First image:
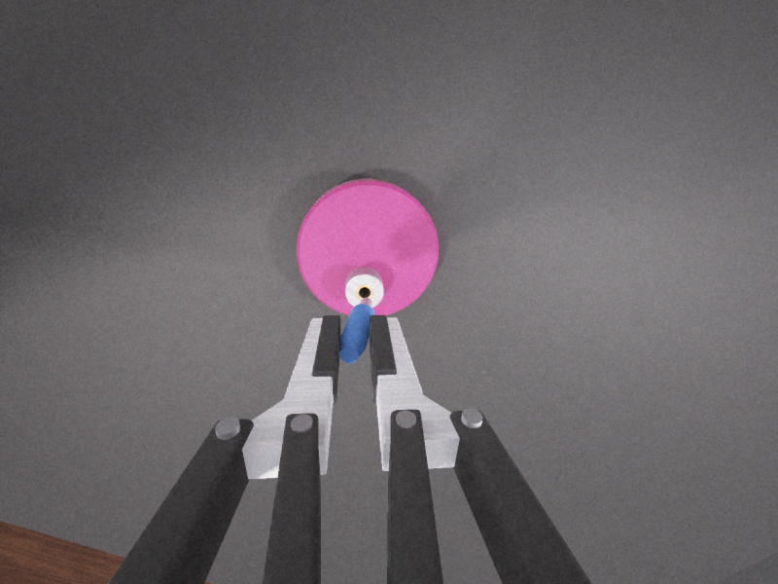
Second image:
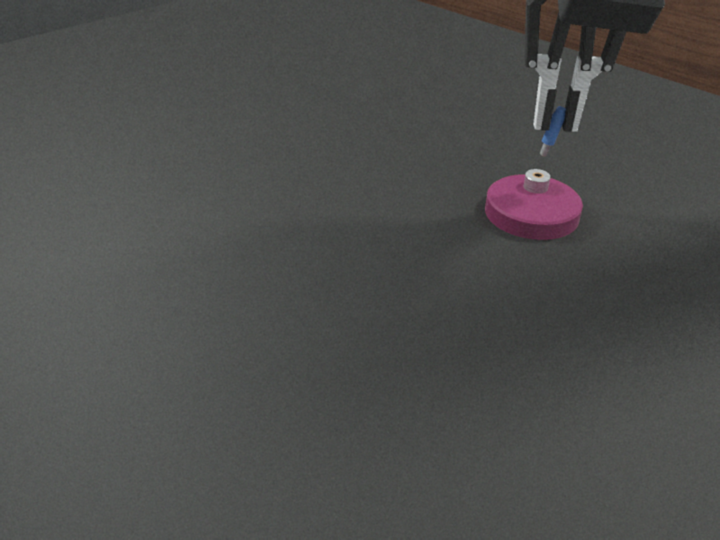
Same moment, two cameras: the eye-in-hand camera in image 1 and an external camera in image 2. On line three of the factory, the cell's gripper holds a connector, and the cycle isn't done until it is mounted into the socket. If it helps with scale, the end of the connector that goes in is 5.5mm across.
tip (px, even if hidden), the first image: [366, 302]
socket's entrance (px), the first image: [364, 292]
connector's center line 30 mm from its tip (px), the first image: [354, 339]
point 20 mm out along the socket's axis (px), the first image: [365, 311]
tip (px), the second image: [542, 154]
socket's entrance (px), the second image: [538, 175]
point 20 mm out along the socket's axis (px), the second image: [542, 152]
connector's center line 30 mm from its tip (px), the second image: [557, 119]
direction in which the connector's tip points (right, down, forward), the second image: [-0.20, 0.78, 0.60]
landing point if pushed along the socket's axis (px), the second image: [538, 178]
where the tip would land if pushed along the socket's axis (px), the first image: [365, 284]
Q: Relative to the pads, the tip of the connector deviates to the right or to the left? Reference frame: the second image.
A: left
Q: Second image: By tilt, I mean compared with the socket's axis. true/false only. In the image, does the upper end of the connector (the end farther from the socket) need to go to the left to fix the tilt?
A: true
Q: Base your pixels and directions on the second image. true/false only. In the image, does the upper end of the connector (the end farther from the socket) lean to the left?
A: false
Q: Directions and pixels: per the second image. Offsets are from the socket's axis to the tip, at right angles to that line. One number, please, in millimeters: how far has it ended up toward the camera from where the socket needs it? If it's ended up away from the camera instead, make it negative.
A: +5 mm
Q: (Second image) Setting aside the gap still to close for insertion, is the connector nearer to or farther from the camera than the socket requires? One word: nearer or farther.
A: nearer
